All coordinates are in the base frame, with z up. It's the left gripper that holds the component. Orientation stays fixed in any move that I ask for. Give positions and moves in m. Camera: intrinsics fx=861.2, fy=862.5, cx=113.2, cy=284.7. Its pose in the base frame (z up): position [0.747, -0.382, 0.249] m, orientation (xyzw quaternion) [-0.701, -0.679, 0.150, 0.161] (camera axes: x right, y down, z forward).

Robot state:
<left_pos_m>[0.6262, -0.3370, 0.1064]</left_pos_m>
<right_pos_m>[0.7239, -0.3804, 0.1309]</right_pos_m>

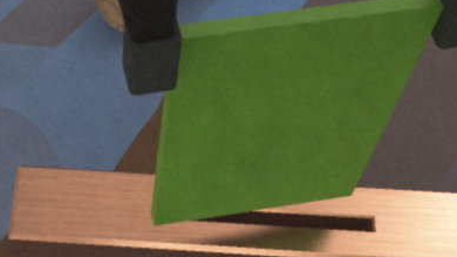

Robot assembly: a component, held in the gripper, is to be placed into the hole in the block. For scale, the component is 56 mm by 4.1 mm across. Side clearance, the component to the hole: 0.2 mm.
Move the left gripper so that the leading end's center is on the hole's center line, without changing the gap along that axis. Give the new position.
[0.6248, -0.3289, 0.1064]
